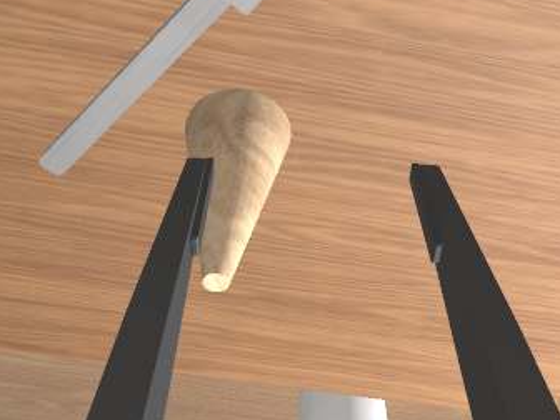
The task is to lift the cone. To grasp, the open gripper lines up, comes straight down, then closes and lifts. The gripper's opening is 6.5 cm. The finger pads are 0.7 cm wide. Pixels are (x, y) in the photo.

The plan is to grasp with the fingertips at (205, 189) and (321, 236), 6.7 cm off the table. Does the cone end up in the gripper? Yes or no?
No
